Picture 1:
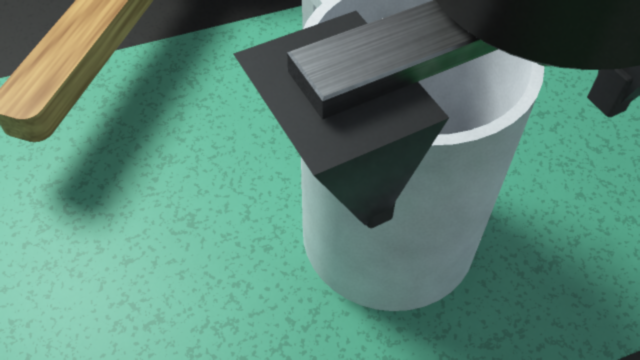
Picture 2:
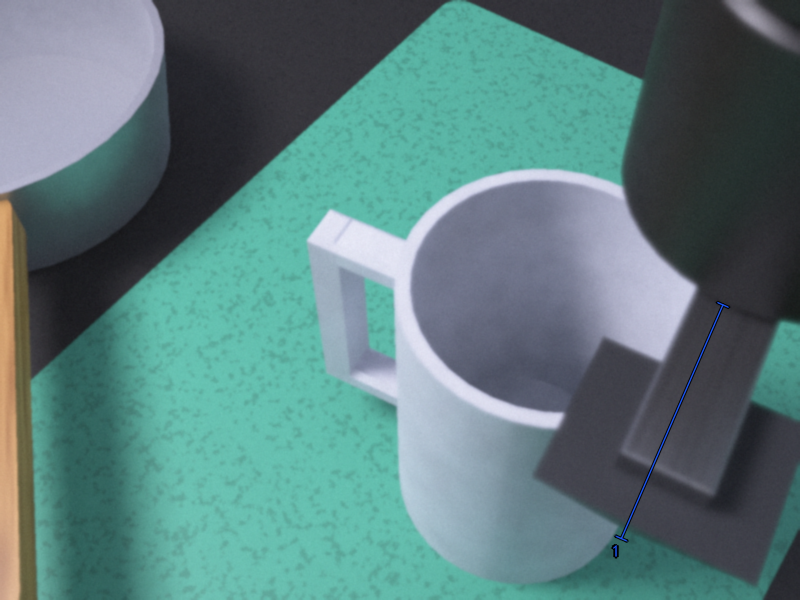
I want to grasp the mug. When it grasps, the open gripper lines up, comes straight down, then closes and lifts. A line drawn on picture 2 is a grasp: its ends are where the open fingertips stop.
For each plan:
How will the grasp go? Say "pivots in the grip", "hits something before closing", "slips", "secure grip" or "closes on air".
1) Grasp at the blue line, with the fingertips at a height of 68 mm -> slips
